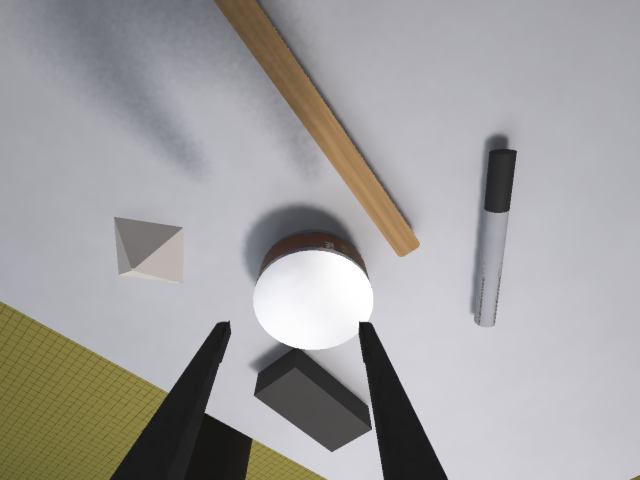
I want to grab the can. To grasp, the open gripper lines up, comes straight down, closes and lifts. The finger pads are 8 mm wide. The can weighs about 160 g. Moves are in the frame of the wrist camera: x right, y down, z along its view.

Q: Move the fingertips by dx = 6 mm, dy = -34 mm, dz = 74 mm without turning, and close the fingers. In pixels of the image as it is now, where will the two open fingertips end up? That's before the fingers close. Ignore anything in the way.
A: (266, 253) and (355, 254)

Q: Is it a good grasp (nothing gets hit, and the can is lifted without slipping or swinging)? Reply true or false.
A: false
